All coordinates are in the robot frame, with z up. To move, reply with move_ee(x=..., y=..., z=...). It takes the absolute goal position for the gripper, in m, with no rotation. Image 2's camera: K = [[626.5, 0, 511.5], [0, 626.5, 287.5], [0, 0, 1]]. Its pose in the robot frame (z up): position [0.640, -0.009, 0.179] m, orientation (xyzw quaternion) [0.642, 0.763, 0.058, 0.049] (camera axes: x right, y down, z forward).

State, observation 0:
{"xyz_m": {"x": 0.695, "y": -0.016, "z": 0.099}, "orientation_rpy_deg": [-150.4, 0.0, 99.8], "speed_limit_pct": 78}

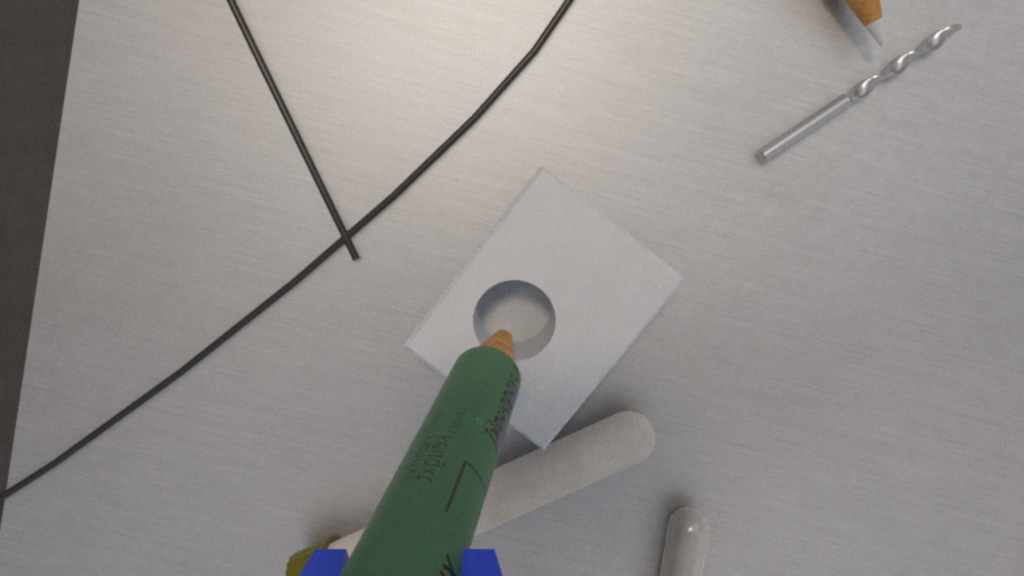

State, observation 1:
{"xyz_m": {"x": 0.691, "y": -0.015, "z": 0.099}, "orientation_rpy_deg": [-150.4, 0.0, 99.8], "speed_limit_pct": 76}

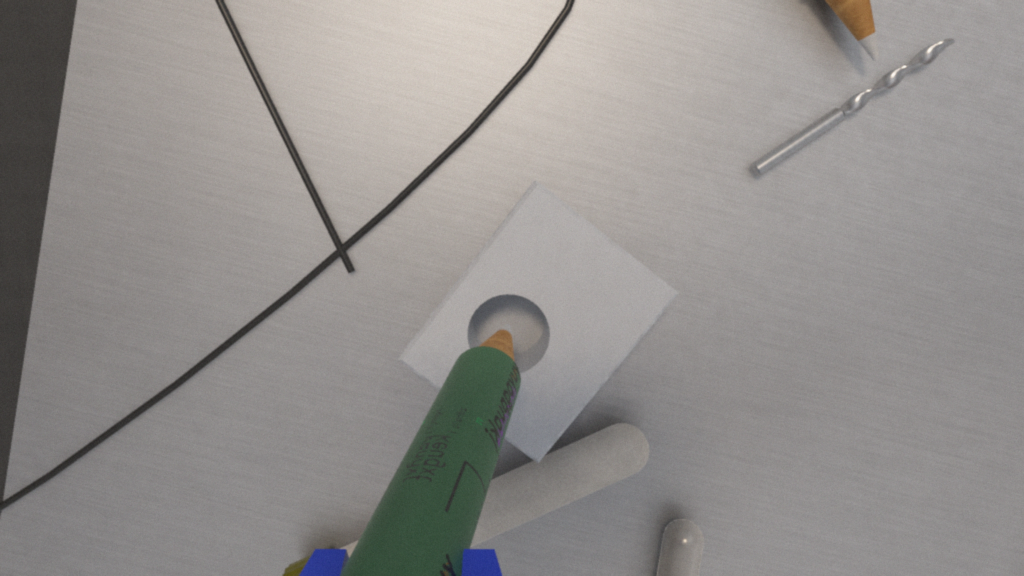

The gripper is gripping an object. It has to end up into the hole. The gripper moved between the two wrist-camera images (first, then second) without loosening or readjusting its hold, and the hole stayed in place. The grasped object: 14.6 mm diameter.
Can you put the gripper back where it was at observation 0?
move_ee(x=0.695, y=-0.016, z=0.099)
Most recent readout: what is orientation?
[-150.4, 0.0, 99.8]
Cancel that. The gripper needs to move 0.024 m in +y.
move_ee(x=0.691, y=0.009, z=0.099)
